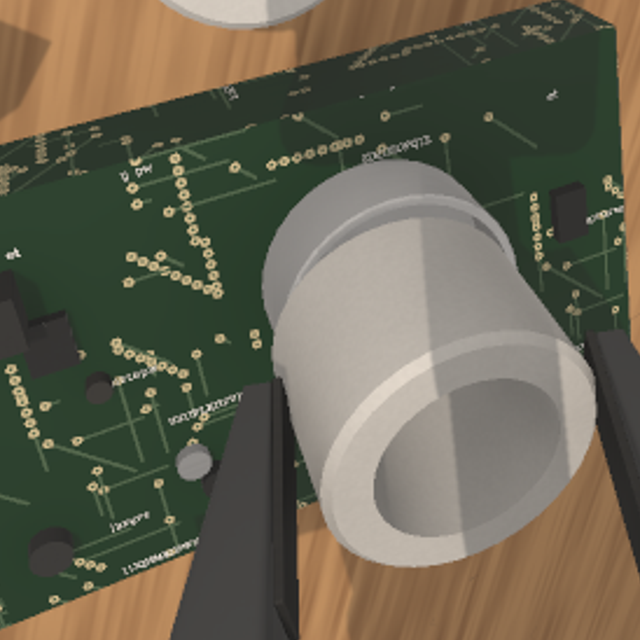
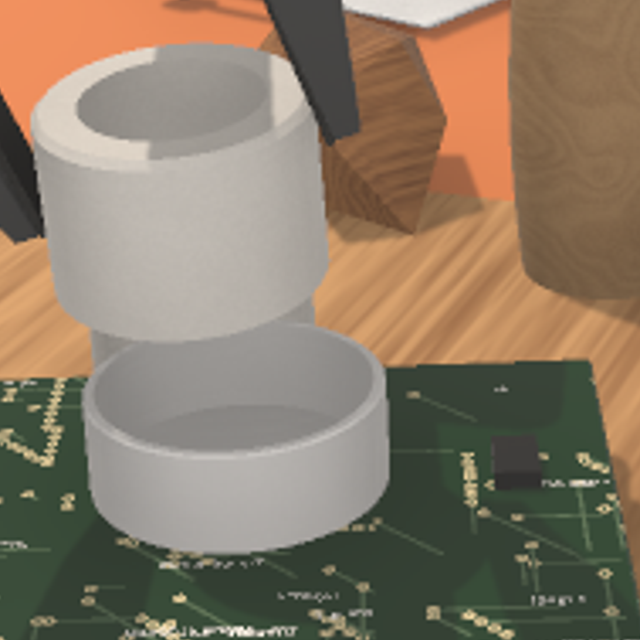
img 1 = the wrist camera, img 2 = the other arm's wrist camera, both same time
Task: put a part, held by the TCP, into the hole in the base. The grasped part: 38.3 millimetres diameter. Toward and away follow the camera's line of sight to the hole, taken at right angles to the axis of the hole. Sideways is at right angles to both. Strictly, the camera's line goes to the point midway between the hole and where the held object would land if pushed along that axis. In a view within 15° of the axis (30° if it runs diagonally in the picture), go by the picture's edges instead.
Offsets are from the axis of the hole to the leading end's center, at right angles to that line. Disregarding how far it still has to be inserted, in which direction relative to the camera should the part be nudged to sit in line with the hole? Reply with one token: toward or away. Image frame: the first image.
away
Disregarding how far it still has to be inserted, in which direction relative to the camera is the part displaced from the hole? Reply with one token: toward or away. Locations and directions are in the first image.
toward
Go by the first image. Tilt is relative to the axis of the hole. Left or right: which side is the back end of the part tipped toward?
Left
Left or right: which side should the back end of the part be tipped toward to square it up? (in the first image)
Right
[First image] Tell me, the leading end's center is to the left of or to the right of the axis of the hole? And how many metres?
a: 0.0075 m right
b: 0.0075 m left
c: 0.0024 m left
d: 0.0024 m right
c
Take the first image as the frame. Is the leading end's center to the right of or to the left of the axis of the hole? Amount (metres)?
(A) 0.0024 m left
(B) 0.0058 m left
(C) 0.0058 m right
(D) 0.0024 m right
A
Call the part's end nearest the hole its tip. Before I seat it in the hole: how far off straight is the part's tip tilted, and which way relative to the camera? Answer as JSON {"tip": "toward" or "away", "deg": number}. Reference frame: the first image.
{"tip": "toward", "deg": 5}
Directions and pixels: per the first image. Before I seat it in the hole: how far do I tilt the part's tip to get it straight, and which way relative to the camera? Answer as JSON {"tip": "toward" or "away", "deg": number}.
{"tip": "away", "deg": 5}
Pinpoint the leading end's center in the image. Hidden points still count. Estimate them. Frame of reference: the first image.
(399, 327)
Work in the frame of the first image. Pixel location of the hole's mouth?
(406, 310)
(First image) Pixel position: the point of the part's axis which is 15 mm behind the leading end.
(436, 398)
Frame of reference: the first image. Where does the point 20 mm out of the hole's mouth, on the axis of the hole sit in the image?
(455, 383)
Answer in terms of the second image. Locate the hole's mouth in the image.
(233, 382)
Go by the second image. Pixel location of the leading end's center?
(191, 269)
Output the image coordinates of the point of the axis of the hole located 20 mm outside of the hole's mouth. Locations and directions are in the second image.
(224, 248)
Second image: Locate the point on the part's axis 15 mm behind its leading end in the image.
(180, 172)
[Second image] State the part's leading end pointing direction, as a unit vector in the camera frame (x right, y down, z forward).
[0.09, 0.89, 0.44]
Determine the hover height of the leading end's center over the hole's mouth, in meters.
0.0137
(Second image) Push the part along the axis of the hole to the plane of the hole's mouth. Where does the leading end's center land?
(198, 358)
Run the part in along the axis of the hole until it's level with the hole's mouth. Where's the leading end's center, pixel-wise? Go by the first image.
(368, 280)
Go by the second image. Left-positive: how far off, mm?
4.6 mm
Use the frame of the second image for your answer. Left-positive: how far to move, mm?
-4.6 mm
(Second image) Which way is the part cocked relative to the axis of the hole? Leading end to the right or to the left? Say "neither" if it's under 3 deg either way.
neither
